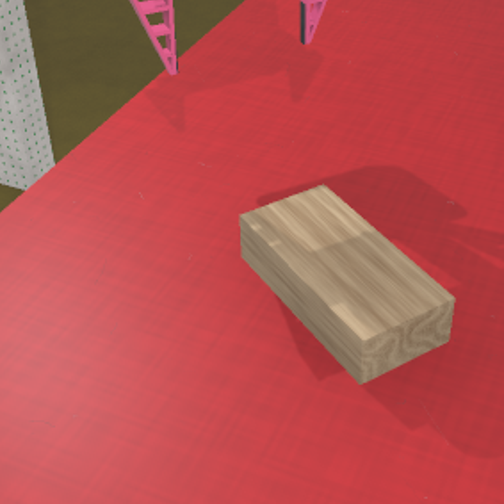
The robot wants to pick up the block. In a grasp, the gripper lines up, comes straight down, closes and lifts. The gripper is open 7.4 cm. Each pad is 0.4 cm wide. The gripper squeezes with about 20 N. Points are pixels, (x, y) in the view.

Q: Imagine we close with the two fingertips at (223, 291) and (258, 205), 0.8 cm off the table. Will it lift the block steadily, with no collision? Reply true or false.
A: false
